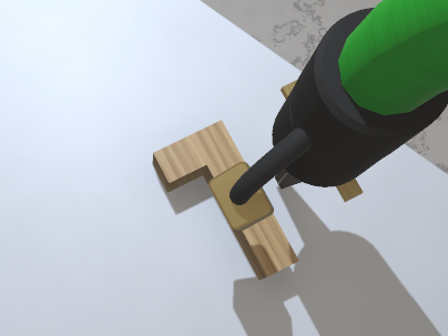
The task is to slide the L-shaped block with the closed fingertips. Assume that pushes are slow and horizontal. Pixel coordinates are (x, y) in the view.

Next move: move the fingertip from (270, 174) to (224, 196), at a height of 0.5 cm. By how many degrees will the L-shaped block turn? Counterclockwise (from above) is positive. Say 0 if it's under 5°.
0

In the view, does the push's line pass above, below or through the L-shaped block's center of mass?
Through it

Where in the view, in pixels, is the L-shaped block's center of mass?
(227, 193)

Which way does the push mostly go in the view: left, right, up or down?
left
